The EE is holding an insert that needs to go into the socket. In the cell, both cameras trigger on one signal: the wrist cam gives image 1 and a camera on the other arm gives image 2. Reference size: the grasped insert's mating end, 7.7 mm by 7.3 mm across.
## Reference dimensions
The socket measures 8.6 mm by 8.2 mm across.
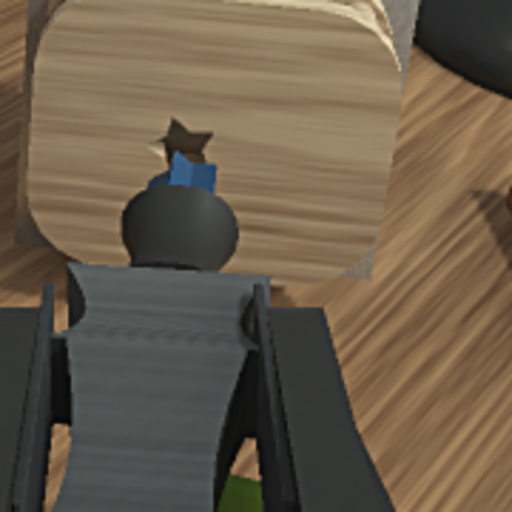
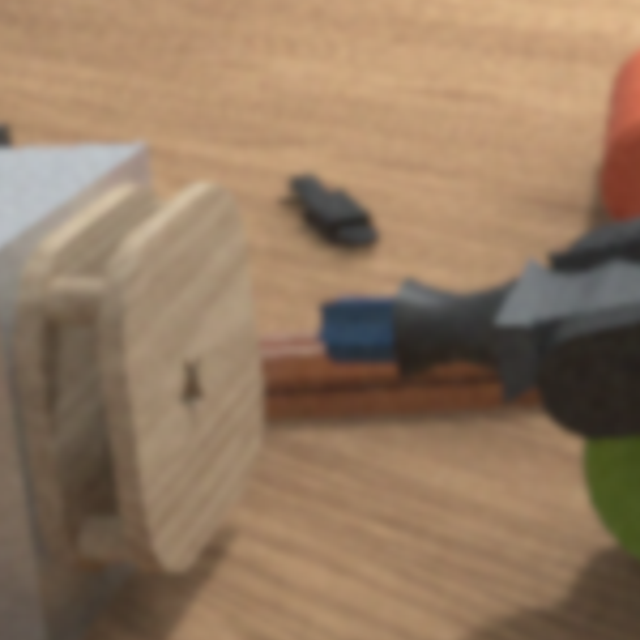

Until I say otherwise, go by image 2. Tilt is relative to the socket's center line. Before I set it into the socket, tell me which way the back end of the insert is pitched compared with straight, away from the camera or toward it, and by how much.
Toward the camera by 3°

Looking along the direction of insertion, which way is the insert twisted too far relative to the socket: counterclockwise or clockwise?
counterclockwise

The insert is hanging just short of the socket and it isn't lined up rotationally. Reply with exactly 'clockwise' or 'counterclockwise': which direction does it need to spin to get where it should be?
clockwise

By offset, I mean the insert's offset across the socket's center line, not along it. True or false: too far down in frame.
False

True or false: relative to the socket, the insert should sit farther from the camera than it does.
True
